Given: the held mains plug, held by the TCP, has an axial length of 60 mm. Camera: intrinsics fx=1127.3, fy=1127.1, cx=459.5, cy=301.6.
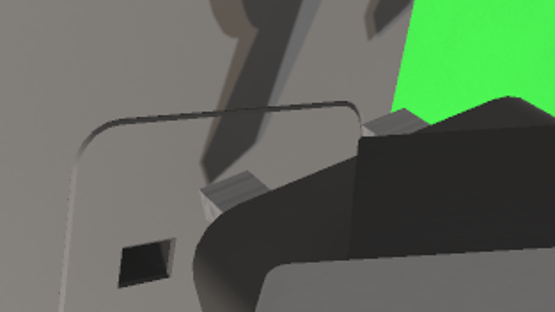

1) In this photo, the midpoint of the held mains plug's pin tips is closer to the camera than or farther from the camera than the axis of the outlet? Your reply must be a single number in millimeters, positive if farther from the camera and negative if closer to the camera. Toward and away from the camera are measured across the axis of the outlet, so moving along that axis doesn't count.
0
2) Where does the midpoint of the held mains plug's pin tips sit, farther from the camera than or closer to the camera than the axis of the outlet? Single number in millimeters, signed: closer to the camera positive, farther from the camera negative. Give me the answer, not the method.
0
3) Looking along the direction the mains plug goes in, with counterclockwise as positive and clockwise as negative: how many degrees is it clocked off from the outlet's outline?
22°
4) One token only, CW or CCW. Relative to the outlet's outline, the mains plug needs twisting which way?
CW
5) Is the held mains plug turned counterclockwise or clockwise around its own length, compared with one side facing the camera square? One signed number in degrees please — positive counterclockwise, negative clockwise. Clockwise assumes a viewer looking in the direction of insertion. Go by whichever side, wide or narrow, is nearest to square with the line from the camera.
-36
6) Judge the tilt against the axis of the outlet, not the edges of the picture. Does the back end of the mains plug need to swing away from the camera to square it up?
Yes
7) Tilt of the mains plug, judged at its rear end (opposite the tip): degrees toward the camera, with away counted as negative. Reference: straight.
13°
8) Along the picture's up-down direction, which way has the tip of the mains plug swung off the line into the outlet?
Upward
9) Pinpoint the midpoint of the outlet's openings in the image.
[220, 247]
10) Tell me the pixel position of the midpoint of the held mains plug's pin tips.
[306, 159]
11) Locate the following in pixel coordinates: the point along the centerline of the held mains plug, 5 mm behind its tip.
[327, 175]
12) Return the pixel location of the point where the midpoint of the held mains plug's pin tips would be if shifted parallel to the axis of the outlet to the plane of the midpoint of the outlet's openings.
[280, 146]
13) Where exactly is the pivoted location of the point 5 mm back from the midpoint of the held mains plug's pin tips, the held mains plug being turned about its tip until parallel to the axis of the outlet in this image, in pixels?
[335, 174]
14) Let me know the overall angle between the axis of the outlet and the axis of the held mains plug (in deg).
15
